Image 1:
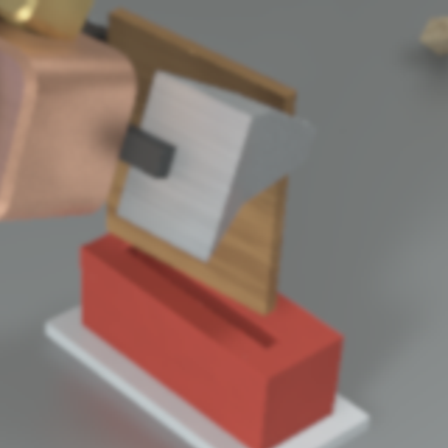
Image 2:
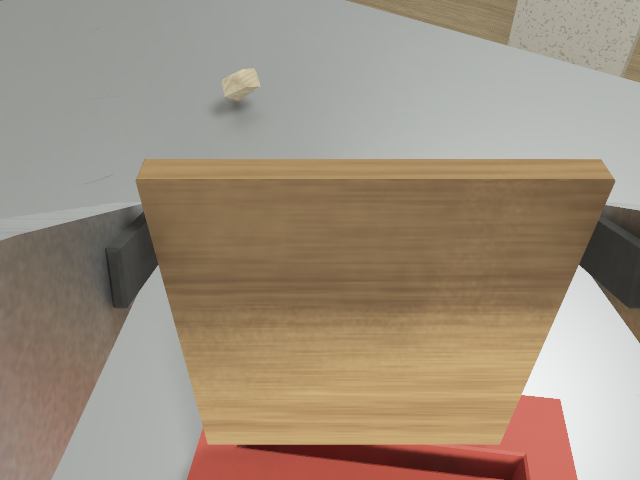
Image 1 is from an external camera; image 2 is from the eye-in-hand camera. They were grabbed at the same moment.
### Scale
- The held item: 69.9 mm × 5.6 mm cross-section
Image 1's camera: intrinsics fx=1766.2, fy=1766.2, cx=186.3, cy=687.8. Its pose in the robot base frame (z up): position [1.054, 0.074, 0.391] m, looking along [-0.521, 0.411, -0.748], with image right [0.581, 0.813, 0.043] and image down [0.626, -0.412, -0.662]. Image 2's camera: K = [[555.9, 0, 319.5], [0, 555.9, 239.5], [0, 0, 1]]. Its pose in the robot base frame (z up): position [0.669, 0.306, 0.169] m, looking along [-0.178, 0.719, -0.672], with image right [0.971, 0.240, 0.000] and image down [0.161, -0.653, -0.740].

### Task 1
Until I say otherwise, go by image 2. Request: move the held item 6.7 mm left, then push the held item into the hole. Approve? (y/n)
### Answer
No. That move goes the wrong way. Twist the held item 7° clockwise, as seen from its top. Move the held item 6.7 mm right. Then guide it straight in.
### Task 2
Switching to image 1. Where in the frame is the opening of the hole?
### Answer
(200, 292)
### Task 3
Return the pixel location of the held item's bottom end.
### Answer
(188, 268)
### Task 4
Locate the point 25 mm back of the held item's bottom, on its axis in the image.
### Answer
(192, 203)
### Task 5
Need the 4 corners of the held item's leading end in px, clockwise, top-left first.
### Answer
(105, 229), (116, 223), (275, 309), (265, 316)
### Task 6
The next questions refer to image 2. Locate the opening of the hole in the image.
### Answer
(379, 450)
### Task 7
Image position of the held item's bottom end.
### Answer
(353, 433)
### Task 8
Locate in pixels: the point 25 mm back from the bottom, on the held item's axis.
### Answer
(357, 374)
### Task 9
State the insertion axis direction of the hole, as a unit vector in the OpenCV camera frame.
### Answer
[0.00, 0.74, 0.67]
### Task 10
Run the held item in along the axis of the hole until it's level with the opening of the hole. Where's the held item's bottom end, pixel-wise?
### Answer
(352, 444)
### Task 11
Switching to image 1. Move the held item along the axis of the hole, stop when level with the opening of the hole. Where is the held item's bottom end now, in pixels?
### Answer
(188, 282)
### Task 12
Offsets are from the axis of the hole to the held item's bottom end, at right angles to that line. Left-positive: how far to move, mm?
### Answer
-4.2 mm
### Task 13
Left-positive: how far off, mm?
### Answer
4.2 mm
